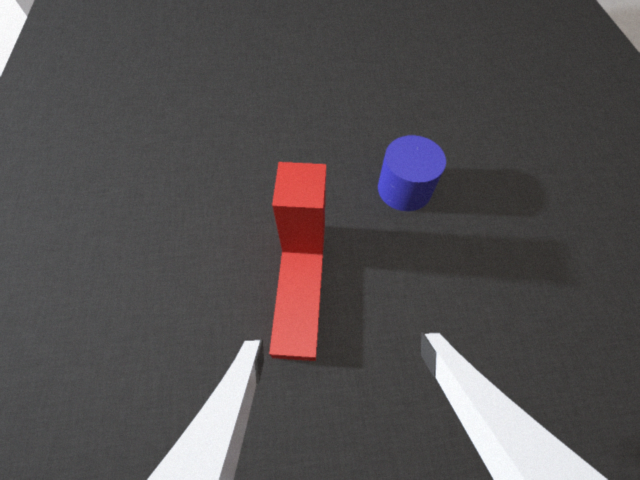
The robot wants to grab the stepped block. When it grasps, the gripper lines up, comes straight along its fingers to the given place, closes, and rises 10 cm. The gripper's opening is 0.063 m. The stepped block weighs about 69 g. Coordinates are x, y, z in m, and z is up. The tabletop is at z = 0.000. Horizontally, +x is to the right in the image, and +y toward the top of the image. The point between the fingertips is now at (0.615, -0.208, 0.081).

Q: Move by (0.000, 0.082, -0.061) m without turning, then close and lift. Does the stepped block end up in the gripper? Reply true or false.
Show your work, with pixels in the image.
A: Open fingertips: (285, 240) and (382, 236)
Their height above the table: 0.020 m
Way in: a finger hits the stepped block at (283, 237).
Answer: false

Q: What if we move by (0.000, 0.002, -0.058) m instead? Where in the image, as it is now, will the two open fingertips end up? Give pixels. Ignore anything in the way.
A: (278, 367) and (394, 362)

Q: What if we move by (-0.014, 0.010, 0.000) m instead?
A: (230, 326) and (383, 320)

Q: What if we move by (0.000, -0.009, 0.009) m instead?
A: (258, 369) and (429, 362)

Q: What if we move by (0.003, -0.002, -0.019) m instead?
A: (276, 364) and (418, 358)
